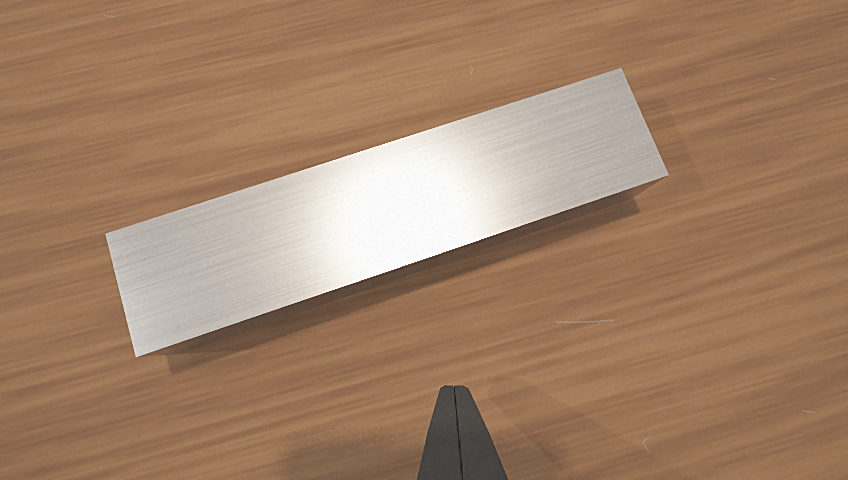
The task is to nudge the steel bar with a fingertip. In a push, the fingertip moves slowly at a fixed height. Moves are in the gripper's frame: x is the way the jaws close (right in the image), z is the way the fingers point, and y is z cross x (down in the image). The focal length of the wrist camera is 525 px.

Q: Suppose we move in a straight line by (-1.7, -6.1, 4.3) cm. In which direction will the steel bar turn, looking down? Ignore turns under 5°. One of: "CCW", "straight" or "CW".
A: CCW

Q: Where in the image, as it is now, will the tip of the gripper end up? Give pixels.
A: (395, 119)

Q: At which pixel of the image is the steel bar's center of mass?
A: (394, 214)

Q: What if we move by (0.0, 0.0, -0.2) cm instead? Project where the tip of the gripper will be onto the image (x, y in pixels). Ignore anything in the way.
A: (453, 396)
